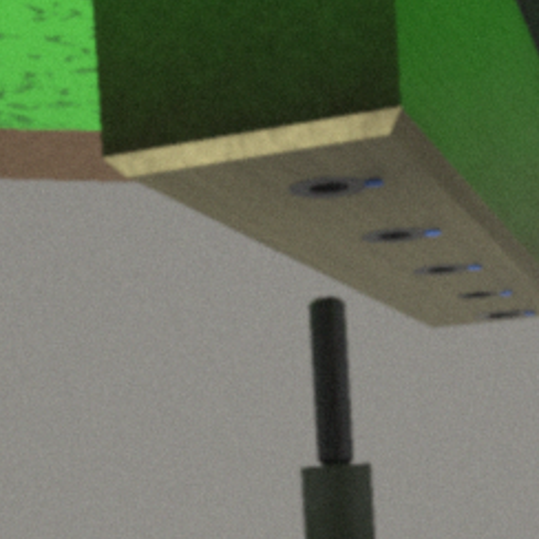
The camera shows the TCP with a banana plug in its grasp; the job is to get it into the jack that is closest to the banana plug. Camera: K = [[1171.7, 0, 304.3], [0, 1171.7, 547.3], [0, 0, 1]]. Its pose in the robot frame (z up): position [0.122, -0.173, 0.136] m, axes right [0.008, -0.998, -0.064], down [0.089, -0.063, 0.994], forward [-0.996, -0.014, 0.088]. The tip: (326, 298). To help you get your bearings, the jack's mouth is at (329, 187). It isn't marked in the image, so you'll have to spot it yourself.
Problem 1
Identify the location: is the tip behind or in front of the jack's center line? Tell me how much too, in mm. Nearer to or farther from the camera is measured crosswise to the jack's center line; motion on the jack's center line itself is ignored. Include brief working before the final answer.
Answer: Tip at (326, 298), jack at (329, 187)
Gap along the axis ≈ 11.7 mm
Pushed straight in, it lands at (320, 188)
Its miss has a component of 0.8 px away from the viewer
Scale that way ≈ 2.41 px/mm
Offset = 0.8 / 2.41 = 0.3 mm
Answer: Behind, 0.3 mm

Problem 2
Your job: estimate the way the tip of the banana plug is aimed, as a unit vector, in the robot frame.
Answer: [-0.04, 0.12, -0.99]

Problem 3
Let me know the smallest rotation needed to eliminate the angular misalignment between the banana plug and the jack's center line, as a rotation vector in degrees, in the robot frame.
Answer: [0, 0, 0]

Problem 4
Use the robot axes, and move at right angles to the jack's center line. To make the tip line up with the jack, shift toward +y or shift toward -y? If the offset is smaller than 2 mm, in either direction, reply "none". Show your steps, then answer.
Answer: Move to the right ≈ 0.9 mm, along [0.04, -0.99, -0.12]
Move away from the viewer ≈ -0.3 mm, along [-1.00, -0.04, 0.04]
y: 0.9 × -0.99 + -0.3 × -0.04 = -0.9 mm
Answer: none

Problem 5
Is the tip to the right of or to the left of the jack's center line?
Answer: Left

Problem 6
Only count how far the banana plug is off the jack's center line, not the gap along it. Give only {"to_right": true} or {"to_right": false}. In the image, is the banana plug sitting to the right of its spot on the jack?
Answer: {"to_right": false}

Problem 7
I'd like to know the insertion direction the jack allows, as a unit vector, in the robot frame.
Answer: [-0.04, 0.12, -0.99]

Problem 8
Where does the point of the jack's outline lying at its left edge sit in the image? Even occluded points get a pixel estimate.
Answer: (308, 188)

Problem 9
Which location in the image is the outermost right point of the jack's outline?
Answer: (349, 186)

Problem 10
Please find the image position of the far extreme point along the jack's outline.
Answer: (329, 192)

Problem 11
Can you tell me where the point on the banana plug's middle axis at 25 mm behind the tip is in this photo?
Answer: (339, 529)

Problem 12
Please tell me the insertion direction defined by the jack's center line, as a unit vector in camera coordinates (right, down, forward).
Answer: [-0.06, -1.00, -0.05]

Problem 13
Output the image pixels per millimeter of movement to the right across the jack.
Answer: 9.3

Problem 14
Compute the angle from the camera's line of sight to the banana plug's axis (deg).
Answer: 81°

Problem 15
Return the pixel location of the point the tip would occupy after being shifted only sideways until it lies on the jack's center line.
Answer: (335, 297)
